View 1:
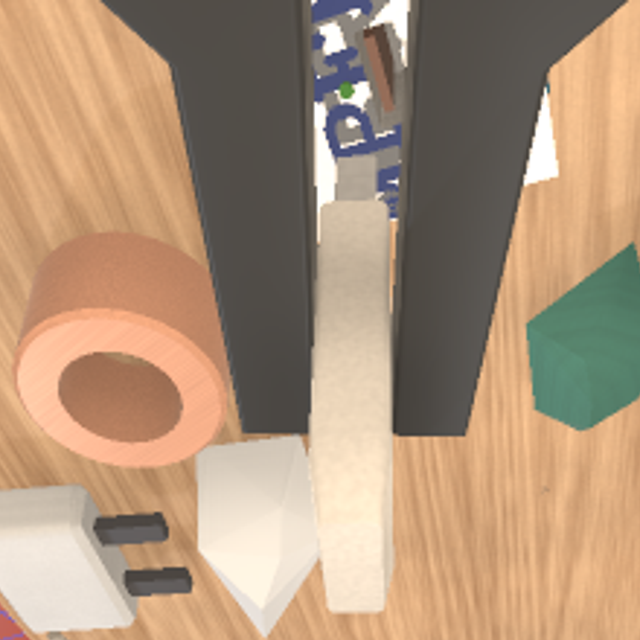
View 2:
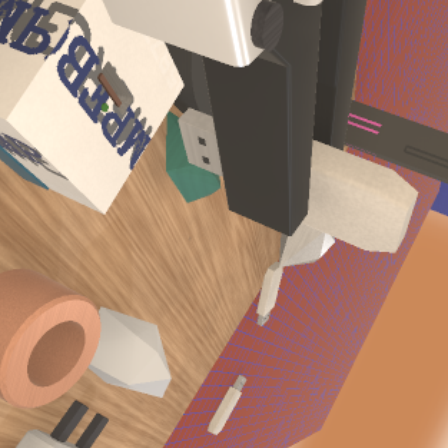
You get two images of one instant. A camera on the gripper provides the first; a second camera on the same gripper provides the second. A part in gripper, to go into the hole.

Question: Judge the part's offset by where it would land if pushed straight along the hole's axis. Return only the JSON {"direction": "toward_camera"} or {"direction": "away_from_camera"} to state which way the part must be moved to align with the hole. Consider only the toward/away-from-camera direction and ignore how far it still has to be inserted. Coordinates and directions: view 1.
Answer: {"direction": "toward_camera"}

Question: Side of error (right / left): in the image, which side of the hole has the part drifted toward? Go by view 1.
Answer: Left

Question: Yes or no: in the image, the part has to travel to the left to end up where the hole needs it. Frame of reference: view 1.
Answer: No

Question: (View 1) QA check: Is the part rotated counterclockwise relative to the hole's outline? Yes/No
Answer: No

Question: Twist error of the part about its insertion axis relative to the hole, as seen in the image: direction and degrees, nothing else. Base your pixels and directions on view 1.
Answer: clockwise 15°

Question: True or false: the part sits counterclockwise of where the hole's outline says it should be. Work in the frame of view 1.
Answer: False.

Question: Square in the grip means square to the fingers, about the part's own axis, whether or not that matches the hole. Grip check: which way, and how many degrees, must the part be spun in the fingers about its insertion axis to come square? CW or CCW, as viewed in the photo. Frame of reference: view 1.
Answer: CW 3°
